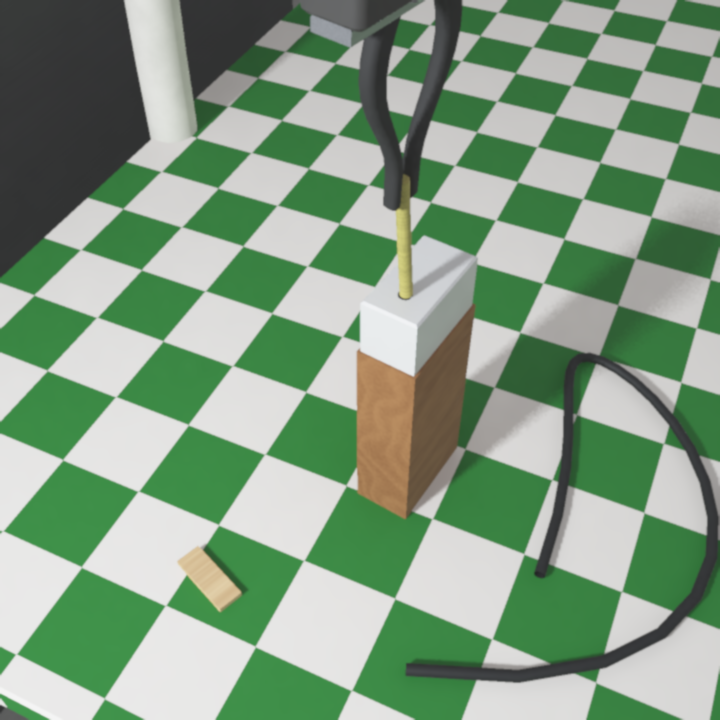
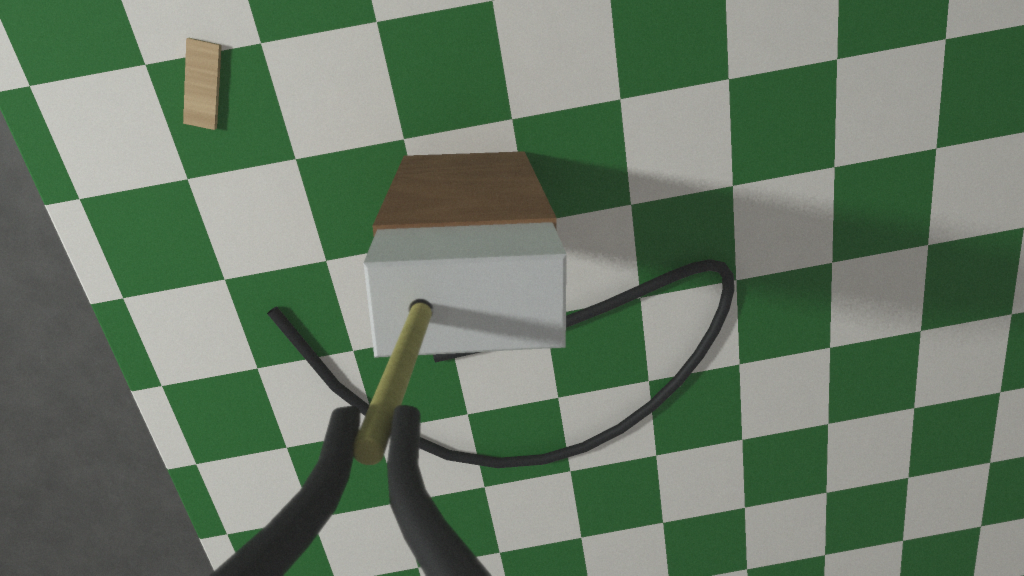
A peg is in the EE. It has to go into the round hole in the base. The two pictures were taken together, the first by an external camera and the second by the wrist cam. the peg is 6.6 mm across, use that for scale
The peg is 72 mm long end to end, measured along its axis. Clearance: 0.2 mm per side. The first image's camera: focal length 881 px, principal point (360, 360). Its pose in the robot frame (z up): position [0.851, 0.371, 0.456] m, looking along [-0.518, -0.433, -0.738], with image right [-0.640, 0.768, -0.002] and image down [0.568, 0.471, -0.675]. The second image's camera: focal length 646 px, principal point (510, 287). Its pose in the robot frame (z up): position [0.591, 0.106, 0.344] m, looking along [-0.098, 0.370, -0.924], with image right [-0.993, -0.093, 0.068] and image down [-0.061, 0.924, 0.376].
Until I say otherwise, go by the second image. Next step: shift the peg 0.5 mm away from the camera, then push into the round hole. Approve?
Not yet. That move goes the wrong way. Tilt the peg's rear end 5° right, pivoting on its tip. Move the peg 0.5 mm toward the camera. Then slide it straight in.
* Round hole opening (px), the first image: (405, 294)
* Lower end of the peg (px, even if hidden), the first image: (406, 294)
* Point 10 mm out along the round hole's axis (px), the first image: (406, 279)
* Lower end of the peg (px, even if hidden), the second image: (421, 311)
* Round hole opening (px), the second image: (421, 309)
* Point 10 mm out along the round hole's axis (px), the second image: (419, 323)
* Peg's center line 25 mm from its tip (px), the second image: (407, 348)
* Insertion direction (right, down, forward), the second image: [-0.07, -0.38, 0.92]
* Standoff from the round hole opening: 0.4 mm
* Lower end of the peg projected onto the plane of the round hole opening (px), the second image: (421, 311)
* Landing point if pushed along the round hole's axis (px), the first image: (406, 295)

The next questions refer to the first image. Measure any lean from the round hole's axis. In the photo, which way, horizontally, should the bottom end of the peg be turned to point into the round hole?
Left

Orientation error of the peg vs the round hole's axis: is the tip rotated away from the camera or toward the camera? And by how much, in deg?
4° away

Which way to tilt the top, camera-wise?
Away from the camera.
